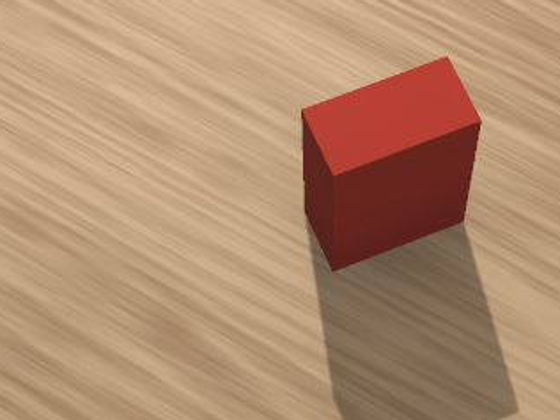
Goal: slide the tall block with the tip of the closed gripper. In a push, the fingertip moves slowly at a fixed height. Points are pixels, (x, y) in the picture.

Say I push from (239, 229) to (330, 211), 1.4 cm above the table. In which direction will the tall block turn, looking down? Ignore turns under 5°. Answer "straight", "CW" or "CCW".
straight
